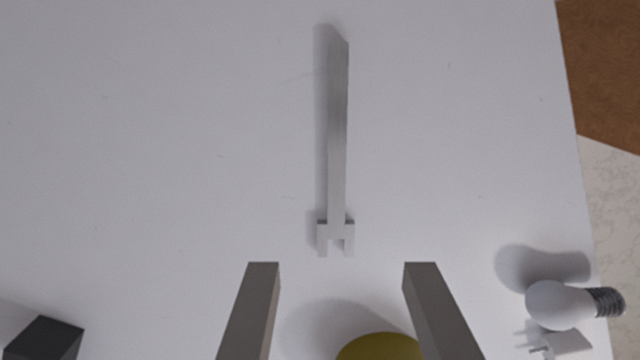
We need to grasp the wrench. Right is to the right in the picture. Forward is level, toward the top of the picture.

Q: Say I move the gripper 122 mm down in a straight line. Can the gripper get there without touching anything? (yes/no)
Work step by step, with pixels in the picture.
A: Path of the gripper's tip: (341, 273) to (332, 170)
Height above the table: 131 mm to 9 mm
Nothing is in the way.
Answer: yes
